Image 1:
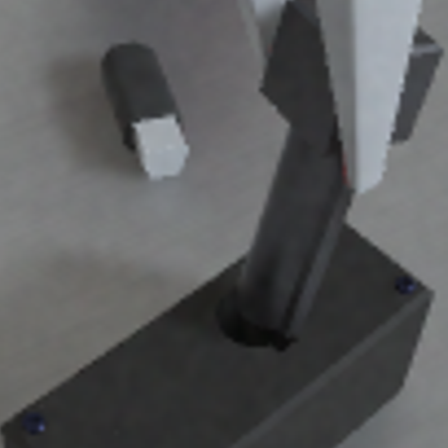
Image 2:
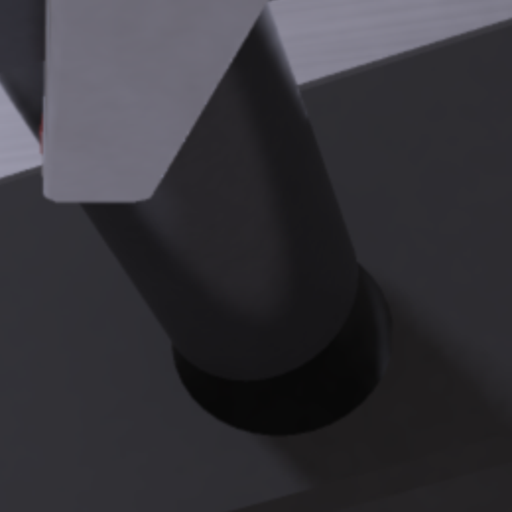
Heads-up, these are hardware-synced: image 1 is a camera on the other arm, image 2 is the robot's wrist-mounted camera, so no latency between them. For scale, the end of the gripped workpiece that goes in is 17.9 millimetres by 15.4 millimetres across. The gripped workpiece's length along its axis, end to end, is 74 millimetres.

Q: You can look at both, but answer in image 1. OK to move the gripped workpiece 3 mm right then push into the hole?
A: Not yet. That move goes the wrong way. Swing the gripped workpiece's upper end 9° left and 10° closer to the camera, pivoting on its tip. Twist it 13° counterclockwise, as seen from its upper end. Shift the gripped workpiece 3 mm left. Then guide it straight in.
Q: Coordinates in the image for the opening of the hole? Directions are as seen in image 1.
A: [254, 315]
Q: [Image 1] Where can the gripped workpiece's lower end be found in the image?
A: [267, 305]
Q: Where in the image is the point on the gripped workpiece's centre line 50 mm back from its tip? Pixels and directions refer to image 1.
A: [331, 124]
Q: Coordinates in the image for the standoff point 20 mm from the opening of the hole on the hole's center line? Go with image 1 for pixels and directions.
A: [261, 259]
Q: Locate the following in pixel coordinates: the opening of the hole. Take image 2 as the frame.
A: [280, 335]
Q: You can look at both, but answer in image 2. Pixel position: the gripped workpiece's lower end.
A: [258, 289]
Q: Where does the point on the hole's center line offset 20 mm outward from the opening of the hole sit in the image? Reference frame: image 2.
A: [292, 205]
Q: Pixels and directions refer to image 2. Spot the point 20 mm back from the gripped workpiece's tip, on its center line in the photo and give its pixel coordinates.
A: [198, 169]
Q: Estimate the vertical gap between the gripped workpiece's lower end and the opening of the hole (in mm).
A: 5 mm
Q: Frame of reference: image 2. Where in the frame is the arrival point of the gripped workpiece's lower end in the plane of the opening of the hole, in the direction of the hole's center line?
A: [256, 318]
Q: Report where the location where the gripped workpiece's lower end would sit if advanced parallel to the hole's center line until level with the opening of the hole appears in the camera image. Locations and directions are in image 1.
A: [265, 317]
